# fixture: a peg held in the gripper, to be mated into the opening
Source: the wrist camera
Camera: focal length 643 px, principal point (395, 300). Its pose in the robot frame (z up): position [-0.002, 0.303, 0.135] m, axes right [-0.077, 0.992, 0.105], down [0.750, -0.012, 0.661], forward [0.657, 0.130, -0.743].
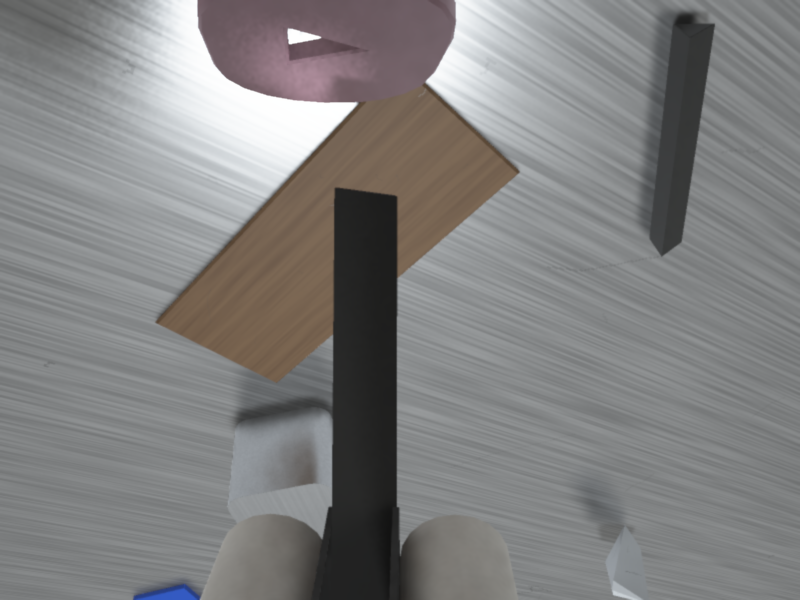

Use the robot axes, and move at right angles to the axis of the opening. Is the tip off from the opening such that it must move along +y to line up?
no
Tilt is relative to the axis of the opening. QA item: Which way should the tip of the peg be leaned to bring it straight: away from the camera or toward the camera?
The tip should be leaned 5° toward the camera.
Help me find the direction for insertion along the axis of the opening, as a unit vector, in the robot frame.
[-0.75, 0.00, -0.66]
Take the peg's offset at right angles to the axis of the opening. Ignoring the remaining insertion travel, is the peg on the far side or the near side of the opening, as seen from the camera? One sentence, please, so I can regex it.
It is on the far side.
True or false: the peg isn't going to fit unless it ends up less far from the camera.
True
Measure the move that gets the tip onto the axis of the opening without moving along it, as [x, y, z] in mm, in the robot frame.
[-1.6, -5.1, 1.8]
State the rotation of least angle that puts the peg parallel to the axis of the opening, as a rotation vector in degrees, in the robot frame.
[-1, 5, 1]
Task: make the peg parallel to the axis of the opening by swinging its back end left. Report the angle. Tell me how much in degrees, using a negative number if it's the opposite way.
-1
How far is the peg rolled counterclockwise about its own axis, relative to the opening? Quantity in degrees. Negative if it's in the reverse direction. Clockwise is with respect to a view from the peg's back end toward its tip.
8
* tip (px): (357, 195)
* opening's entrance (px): (313, 48)
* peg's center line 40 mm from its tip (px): (356, 536)
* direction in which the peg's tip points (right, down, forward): [0.00, -1.00, 0.08]
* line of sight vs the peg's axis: 76°
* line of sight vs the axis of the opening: 69°
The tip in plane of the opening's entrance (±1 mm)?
no
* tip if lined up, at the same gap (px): (315, 191)
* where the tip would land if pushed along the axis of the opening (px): (356, 57)
